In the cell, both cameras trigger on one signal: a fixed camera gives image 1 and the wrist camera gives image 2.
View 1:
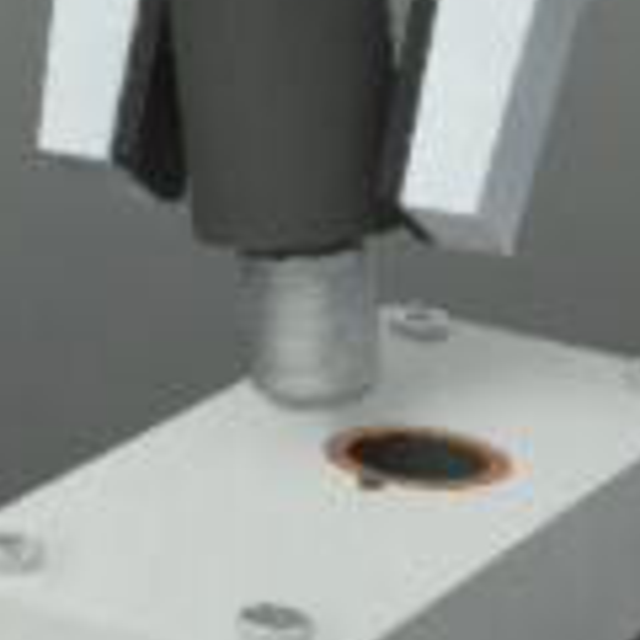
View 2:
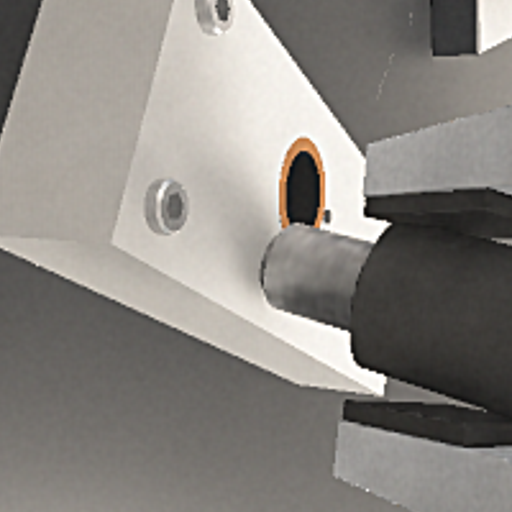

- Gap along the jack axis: 0.8 mm
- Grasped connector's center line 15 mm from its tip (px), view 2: (393, 296)
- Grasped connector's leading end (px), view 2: (276, 263)
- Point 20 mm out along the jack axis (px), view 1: (438, 206)
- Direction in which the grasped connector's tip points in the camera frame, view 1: [0.12, 0.99, 0.12]
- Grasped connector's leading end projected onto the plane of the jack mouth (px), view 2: (270, 262)
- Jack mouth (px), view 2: (303, 193)
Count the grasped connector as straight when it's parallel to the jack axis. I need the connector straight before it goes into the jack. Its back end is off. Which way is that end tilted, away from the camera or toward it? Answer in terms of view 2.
Toward the camera.
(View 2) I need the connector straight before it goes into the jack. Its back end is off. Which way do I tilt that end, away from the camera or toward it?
Away from the camera.
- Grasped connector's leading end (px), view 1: (319, 399)
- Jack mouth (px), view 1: (416, 457)
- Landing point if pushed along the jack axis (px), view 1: (318, 408)
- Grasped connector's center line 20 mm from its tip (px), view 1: (294, 151)
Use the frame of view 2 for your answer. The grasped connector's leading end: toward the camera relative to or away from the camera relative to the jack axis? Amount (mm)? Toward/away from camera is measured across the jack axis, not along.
8.3 mm toward
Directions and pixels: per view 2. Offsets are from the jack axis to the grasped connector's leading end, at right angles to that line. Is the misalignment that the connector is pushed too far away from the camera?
No
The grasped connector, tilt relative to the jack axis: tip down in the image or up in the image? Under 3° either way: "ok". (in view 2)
Up
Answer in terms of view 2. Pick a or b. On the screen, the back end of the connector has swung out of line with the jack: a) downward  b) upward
a
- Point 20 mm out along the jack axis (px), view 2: (459, 199)
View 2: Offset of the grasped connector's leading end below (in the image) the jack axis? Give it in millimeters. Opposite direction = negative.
8.6
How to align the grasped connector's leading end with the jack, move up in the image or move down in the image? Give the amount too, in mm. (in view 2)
8.6 mm up
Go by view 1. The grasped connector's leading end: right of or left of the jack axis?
Left
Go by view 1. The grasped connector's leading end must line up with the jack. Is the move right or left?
Right
